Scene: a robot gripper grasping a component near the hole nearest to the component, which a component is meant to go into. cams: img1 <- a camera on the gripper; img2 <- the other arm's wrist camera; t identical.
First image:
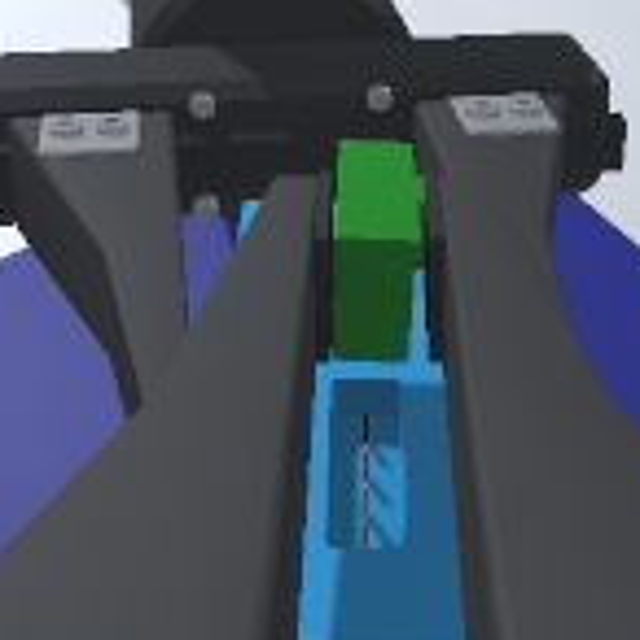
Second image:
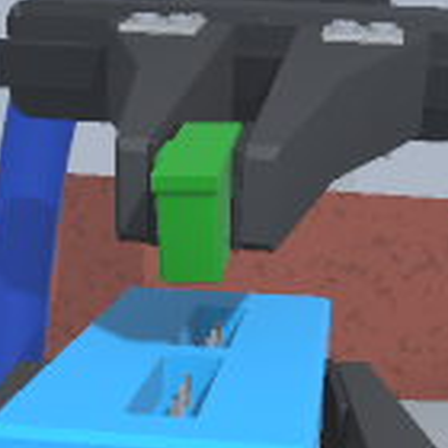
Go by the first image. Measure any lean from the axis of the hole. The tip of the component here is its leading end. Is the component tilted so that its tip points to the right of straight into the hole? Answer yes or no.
no
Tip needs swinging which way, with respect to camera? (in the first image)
Away from the camera.
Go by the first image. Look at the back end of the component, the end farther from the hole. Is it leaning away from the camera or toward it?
Away
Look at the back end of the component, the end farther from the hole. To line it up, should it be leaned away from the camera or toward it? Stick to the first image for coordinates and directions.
Toward it
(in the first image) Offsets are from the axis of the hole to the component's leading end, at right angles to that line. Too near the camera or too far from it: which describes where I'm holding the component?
Too far from it.
